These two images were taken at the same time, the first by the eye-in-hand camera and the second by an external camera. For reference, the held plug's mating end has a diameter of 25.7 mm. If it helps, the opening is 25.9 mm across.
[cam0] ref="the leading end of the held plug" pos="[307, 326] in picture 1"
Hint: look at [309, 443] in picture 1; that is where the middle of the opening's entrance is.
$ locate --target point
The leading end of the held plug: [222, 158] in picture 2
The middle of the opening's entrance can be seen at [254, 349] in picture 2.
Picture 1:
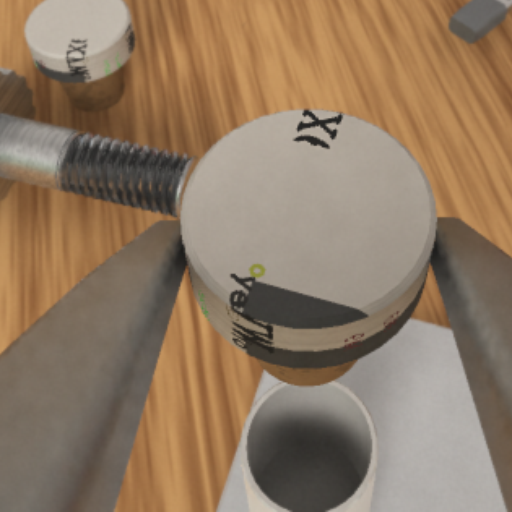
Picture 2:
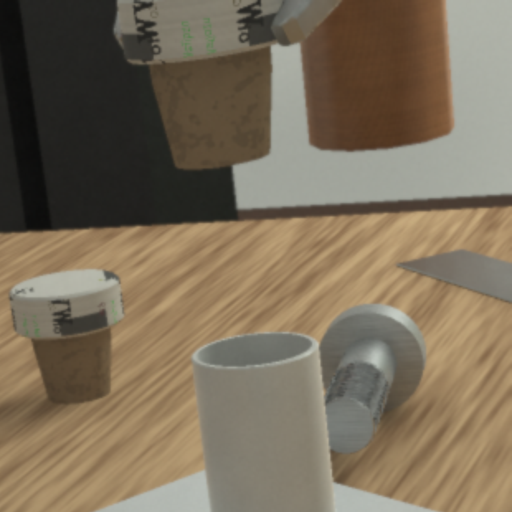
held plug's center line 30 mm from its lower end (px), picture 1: [308, 231]
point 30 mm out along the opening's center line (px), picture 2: [239, 219]
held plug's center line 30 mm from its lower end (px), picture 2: [205, 19]
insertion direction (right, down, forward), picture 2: [0.15, 0.95, 0.28]
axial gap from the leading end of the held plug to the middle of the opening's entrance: 44.4 mm
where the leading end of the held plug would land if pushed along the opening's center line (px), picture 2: [245, 354]
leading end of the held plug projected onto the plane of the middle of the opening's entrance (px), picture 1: [308, 423]
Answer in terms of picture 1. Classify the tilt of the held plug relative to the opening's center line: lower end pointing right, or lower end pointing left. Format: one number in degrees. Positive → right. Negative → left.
-0.6
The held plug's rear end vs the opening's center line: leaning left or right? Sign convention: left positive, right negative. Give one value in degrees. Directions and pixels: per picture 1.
-0.6
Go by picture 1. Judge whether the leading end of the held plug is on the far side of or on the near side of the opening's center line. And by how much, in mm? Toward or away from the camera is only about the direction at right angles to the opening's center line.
far side, 4.0 mm
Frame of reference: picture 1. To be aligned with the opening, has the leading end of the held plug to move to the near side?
yes
